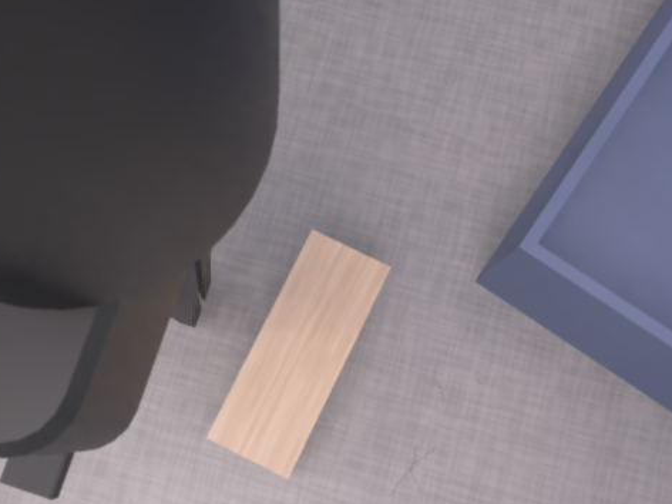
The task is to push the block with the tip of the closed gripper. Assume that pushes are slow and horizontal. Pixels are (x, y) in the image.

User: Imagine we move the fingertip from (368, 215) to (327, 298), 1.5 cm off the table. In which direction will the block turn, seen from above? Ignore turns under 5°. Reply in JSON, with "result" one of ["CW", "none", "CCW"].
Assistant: {"result": "none"}
